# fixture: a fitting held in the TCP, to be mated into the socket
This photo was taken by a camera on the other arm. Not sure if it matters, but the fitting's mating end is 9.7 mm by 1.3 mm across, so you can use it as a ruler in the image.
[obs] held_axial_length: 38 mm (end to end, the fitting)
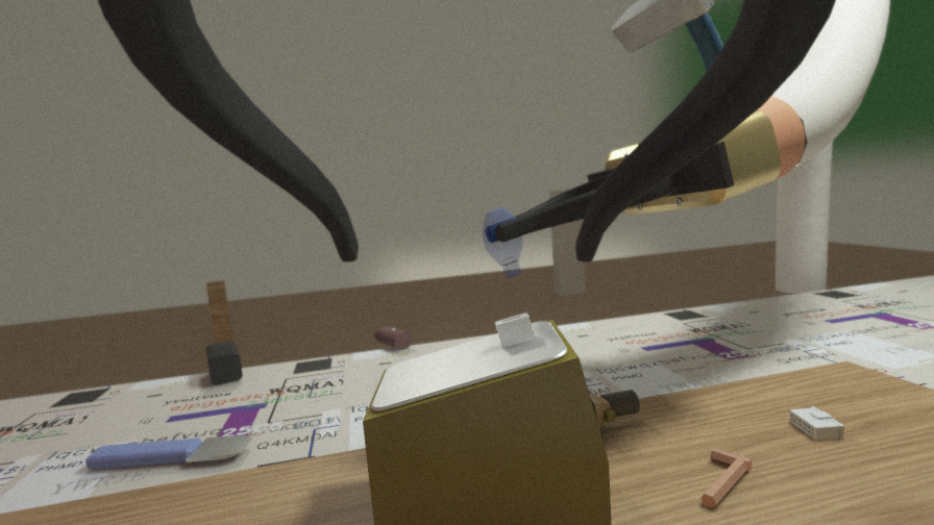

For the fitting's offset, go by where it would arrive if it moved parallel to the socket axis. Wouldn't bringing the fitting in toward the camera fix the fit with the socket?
Yes
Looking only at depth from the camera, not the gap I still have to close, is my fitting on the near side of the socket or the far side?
It's on the far side.
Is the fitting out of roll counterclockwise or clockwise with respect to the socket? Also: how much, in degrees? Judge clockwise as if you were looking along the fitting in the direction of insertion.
Can't tell exactly from this view: probably between 0° and 29° counterclockwise. A closer look or another angle would help.
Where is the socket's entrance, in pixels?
(511, 319)
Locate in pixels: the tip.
(513, 276)
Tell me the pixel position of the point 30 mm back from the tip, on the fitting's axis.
(499, 224)
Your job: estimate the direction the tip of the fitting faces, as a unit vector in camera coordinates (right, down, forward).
[0.27, 0.95, 0.15]
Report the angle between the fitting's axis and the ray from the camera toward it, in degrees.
79°
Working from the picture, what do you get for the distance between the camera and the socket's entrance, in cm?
24.0 cm
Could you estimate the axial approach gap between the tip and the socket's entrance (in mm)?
9.1 mm
